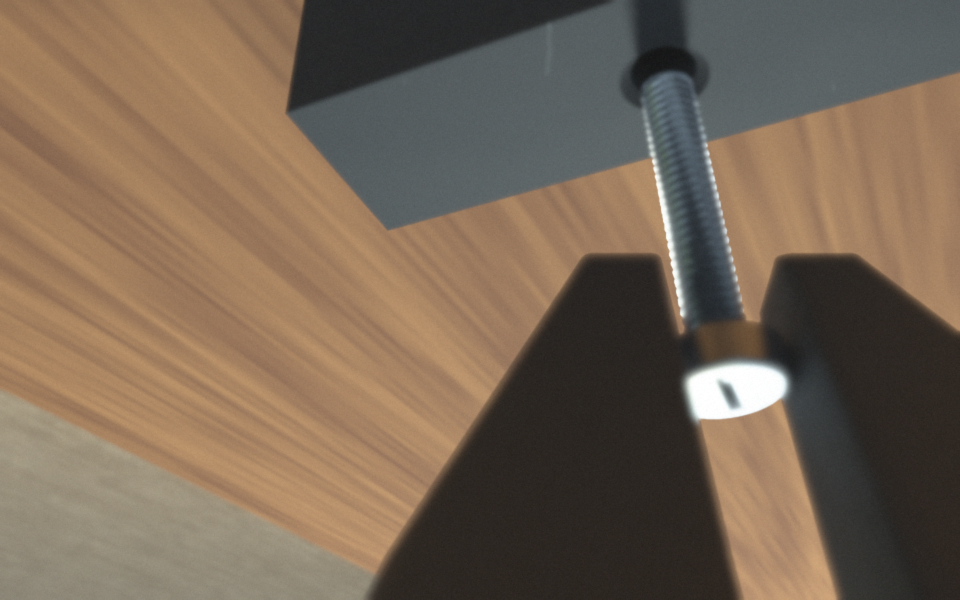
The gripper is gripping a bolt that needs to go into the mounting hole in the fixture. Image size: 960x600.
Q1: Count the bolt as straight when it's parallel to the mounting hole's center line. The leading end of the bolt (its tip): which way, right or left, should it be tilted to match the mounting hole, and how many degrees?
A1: Right, 2°

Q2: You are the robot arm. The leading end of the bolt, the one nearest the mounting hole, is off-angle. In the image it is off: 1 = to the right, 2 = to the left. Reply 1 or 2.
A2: 2
